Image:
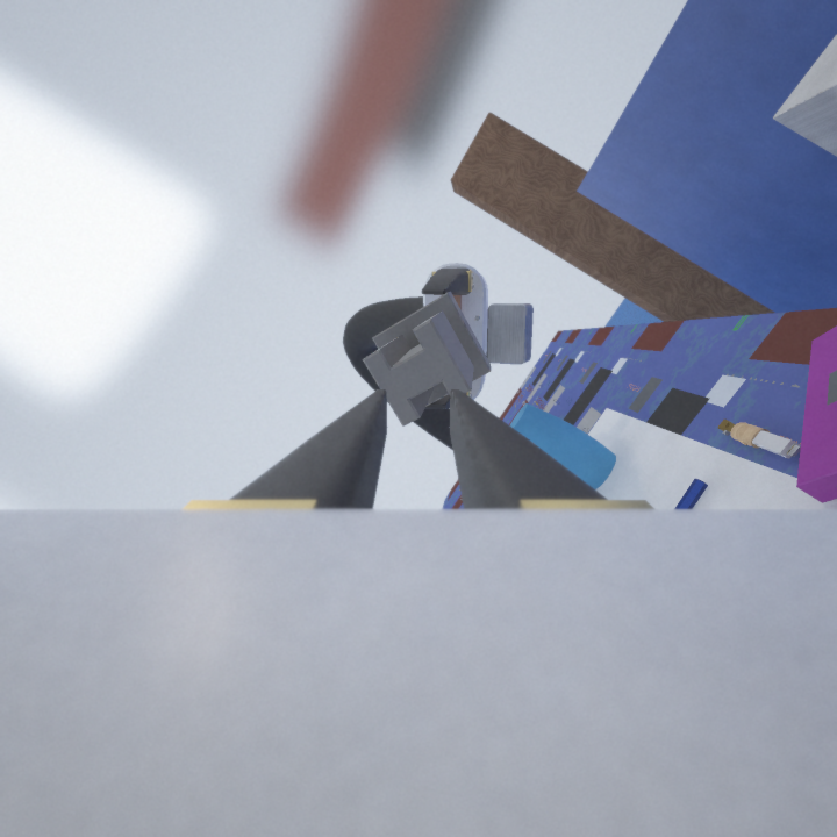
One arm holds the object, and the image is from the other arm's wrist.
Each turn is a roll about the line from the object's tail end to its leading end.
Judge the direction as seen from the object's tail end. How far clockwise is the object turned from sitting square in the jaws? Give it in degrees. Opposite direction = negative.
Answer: 30
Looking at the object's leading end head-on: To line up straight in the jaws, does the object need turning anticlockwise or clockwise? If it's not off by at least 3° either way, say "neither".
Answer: clockwise
